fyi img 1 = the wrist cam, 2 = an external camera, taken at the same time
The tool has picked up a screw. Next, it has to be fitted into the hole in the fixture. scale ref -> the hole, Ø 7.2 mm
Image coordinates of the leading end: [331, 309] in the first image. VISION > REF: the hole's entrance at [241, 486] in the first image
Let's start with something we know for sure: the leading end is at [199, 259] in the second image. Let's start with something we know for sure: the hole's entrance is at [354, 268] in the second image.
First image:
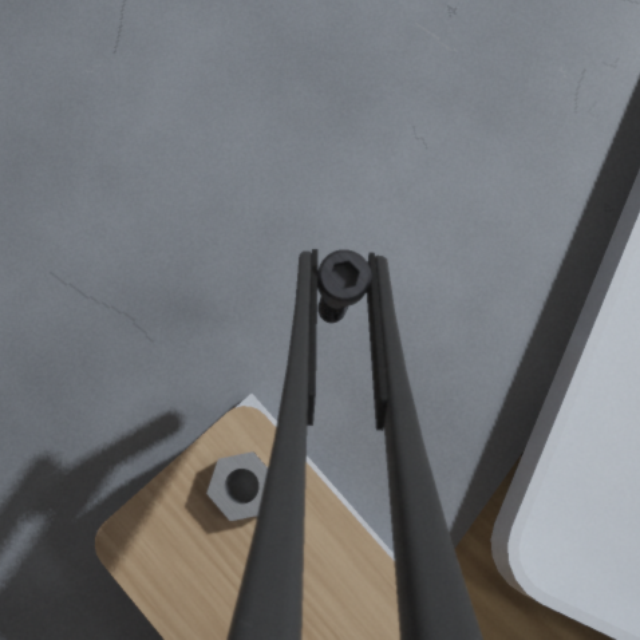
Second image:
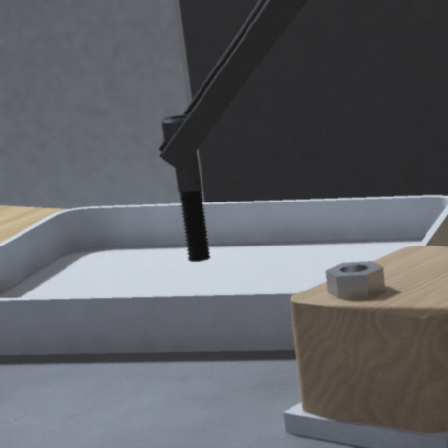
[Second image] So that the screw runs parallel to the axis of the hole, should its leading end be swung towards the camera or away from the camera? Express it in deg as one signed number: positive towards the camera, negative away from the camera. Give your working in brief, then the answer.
Leading end at [199, 259]
30 mm back along its center line: [183, 142]
If it were straight, that would be at [184, 142]
The difference has a component of 0.1 px away from the camera
At about 0.68 px/mm, that's 0.1 / 0.68 = 0.1 mm
Its back end leans asin(0.1 / 30) = 0° that way
Answer: 0

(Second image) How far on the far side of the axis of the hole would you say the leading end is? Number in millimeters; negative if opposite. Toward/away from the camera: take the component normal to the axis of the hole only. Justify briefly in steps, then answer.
Leading end at [199, 259], hole at [354, 268]
Gap along the axis ≈ 3.0 mm
Pushed straight in, it lands at [200, 270]
Its miss has a component of 13.9 px away from the camera
Scale that way ≈ 0.99 px/mm
Offset = 13.9 / 0.99 = 14.0 mm
Answer: 14.0

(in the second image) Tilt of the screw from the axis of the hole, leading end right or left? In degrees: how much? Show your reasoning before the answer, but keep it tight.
Leading end at [199, 259]
30 mm back along its center line: [183, 142]
If it were straight, that would be at [184, 142]
The difference has a component of 0.6 px left
At about 4.07 px/mm, that's 0.6 / 4.07 = 0.1 mm
Its back end leans asin(0.1 / 30) = 0° that way
Answer: 0°

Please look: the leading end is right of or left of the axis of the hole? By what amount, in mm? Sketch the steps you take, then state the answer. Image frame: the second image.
Leading end at [199, 259], hole at [354, 268]
Gap along the axis ≈ 3.0 mm
Pushed straight in, it lands at [200, 270]
Its miss has a component of 152.7 px left
Scale that way ≈ 3.98 px/mm
Offset = 152.7 / 3.98 = 38.4 mm
Answer: Left, 38.4 mm
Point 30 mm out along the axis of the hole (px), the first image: [235, 489]
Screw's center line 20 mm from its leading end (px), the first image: [338, 292]
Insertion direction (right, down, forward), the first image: [0.03, 0.19, 0.98]
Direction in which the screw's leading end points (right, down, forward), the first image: [0.02, 0.20, 0.98]
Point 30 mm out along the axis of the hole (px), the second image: [342, 149]
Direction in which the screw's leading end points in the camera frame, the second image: [0.07, 0.95, 0.31]
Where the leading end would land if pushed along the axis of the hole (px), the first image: [330, 311]
